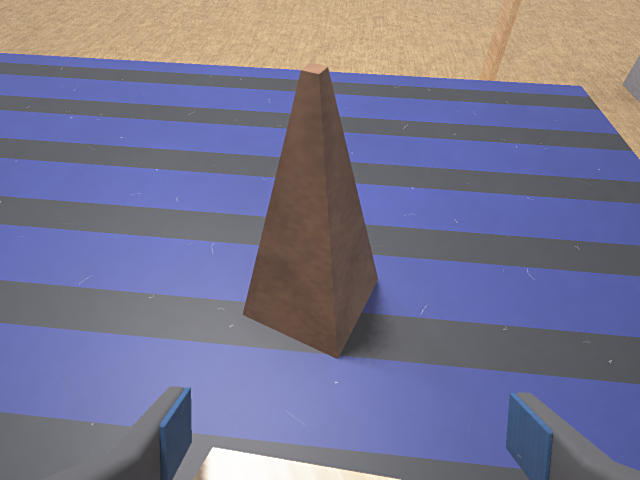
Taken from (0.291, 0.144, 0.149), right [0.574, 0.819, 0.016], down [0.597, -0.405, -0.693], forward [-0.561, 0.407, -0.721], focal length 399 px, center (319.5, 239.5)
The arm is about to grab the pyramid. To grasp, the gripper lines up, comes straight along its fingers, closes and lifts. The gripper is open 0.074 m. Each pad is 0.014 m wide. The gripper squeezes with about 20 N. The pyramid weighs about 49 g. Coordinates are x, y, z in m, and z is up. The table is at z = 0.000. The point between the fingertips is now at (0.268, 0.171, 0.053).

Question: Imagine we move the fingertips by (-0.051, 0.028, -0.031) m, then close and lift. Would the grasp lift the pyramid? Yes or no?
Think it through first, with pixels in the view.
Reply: Open fingertips: (226, 292) and (415, 295)
Their height above the table: 0.022 m
Way in: clear.
The fingers overlap it by 0.014 m from their tips.
They meet a corner or a slope.
That's too steep for friction to hold.
Answer: No

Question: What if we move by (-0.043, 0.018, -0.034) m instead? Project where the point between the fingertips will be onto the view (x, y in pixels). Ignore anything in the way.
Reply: (310, 327)

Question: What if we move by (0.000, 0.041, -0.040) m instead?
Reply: (433, 392)
